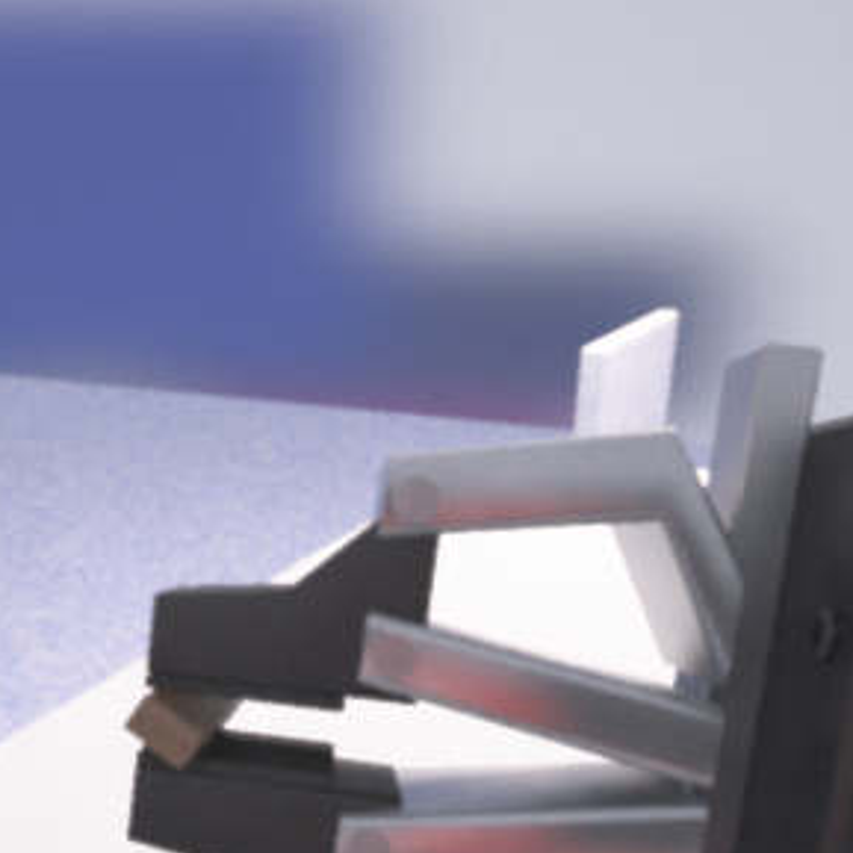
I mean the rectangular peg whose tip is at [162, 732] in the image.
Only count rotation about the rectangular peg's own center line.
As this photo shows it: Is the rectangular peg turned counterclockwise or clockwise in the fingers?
clockwise

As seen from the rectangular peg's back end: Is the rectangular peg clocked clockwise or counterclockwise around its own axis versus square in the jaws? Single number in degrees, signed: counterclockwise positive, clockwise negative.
28.4

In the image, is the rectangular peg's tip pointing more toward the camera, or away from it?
toward

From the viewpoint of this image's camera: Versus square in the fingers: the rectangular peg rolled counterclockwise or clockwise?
clockwise
